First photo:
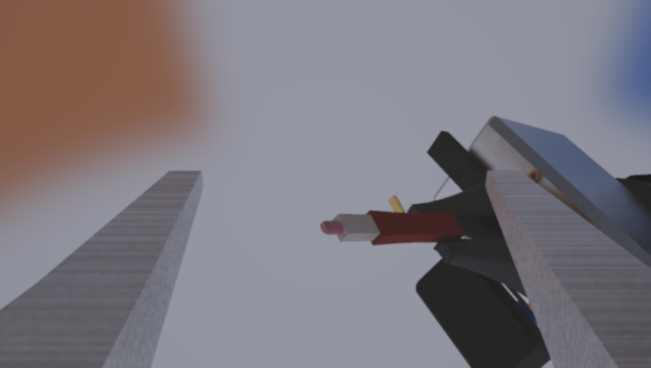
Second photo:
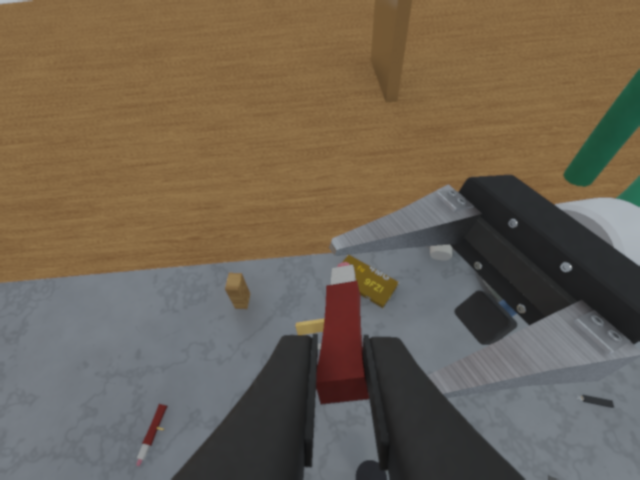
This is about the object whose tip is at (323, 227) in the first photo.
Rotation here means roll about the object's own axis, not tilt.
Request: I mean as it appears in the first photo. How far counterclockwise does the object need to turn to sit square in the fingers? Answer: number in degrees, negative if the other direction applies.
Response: 12
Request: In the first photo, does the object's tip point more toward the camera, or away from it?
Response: Toward
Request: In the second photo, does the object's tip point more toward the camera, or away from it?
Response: Away
